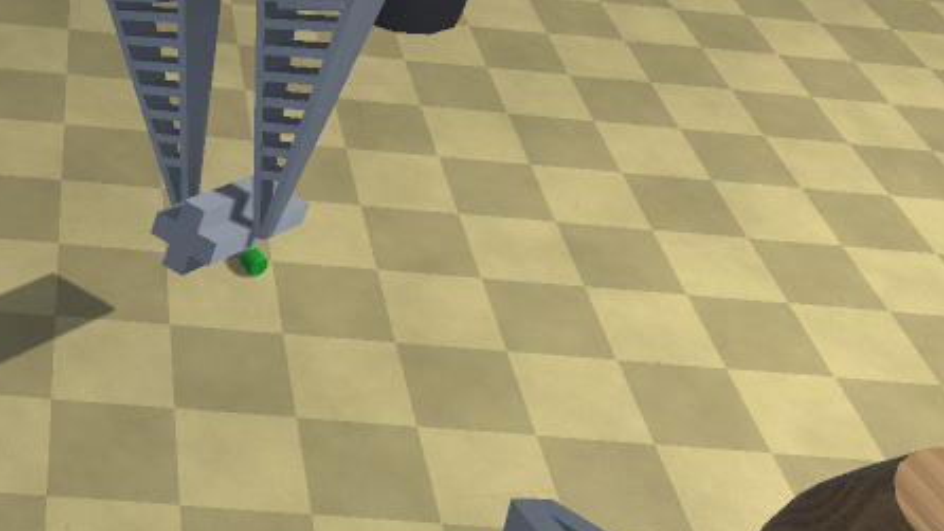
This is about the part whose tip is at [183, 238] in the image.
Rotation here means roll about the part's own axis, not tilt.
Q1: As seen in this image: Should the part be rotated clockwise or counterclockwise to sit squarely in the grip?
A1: counterclockwise
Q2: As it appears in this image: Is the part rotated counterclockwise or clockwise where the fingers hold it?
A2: clockwise
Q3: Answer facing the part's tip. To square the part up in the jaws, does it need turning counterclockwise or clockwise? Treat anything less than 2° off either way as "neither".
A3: counterclockwise
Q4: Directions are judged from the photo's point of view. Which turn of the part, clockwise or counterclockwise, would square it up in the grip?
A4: counterclockwise
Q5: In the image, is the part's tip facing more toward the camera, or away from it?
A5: toward
